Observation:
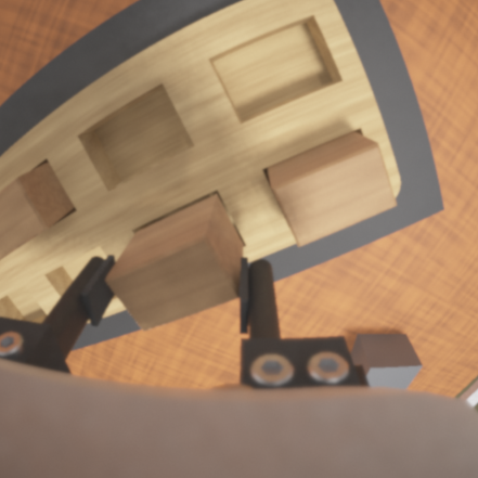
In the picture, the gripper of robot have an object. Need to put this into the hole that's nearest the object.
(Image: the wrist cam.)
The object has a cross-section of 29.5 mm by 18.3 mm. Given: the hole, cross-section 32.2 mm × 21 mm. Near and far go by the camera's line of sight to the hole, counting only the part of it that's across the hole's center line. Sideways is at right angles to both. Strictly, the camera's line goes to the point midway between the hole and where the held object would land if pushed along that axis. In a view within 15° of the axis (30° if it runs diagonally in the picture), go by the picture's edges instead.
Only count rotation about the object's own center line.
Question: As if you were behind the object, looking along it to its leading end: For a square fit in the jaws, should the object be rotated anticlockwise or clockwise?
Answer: Clockwise
